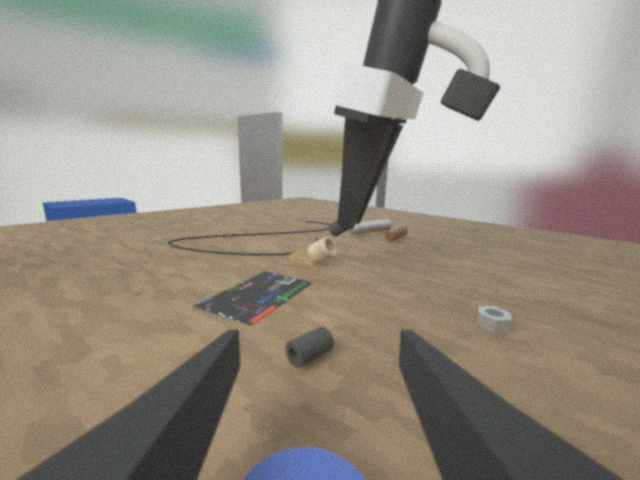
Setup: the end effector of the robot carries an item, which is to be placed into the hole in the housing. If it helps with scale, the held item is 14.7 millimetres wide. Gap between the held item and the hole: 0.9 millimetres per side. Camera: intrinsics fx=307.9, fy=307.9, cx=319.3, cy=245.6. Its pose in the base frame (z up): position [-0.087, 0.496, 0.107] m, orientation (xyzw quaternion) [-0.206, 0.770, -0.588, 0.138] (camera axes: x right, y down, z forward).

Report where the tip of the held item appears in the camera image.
(333, 230)
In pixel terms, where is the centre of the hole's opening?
(330, 246)
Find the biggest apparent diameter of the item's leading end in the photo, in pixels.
14
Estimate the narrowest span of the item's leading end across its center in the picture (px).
8
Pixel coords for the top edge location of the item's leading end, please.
(329, 224)
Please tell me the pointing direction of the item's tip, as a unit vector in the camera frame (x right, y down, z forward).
[-0.70, 0.41, 0.59]
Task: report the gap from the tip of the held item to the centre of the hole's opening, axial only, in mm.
12
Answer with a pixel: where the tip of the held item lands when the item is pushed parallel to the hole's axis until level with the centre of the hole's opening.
(324, 235)
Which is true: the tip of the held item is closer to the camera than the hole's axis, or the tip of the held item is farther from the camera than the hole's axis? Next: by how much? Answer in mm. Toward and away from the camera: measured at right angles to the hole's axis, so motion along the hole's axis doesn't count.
2 mm closer
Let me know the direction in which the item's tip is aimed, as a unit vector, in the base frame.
[0.82, -0.08, -0.57]
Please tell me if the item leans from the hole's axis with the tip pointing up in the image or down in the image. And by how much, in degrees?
3 deg down
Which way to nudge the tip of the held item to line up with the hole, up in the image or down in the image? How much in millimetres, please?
13 mm down
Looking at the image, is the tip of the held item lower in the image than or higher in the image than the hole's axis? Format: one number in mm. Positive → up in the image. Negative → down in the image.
13
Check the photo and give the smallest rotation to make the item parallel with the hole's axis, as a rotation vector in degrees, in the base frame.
[2, -3, 4]
